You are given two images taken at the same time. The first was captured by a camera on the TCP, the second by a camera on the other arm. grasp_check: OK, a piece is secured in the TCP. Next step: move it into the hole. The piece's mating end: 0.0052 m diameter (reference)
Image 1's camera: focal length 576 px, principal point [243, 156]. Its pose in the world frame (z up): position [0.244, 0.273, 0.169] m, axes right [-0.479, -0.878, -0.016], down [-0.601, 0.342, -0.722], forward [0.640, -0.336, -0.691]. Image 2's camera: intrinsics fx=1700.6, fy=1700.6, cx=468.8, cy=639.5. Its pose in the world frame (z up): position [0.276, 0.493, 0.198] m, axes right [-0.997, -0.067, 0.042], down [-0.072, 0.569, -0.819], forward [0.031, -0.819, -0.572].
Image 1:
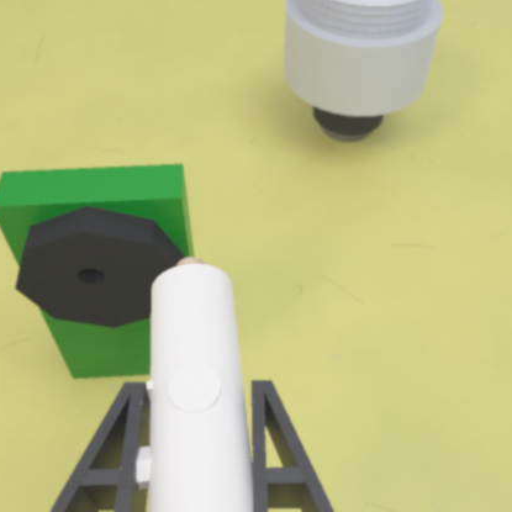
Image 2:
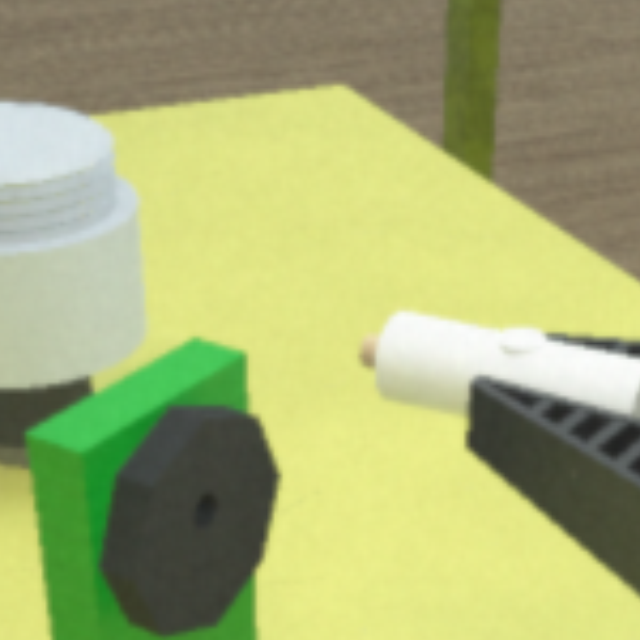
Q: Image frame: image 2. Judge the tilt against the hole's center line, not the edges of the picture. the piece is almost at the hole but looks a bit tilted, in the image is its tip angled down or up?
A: its tip is angled down.
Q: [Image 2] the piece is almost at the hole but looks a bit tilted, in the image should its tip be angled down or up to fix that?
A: its tip should be angled up.
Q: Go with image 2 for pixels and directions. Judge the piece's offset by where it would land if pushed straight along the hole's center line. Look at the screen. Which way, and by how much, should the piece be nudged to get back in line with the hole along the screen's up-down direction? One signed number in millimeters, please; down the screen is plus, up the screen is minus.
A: +31.2 mm
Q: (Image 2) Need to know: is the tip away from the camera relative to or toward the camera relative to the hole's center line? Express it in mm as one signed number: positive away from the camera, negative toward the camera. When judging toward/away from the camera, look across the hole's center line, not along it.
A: 8.2
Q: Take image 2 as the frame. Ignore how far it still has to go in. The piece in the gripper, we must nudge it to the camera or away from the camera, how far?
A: To the camera, 8.2 mm.
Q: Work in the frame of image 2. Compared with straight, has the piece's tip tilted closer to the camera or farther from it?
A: Closer to the camera.
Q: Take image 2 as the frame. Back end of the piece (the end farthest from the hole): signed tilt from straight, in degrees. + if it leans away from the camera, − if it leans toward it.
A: 1.6°
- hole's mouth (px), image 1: [91, 276]
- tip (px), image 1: [190, 266]
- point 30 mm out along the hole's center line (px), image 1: [67, 413]
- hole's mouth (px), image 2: [205, 511]
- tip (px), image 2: [367, 350]
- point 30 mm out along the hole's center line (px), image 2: [369, 569]
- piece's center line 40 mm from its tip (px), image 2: [607, 401]
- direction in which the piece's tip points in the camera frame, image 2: [-0.90, -0.25, 0.36]
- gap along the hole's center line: 14.1 mm
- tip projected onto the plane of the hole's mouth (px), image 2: [291, 328]
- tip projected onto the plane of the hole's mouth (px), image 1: [192, 206]
